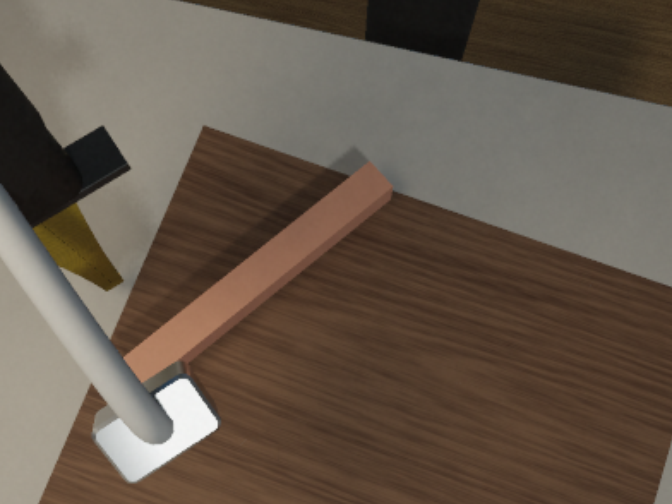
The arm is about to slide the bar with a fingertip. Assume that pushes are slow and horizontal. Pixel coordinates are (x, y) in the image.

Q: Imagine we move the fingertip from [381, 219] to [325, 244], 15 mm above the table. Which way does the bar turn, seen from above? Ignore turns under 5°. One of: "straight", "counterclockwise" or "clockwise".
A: straight
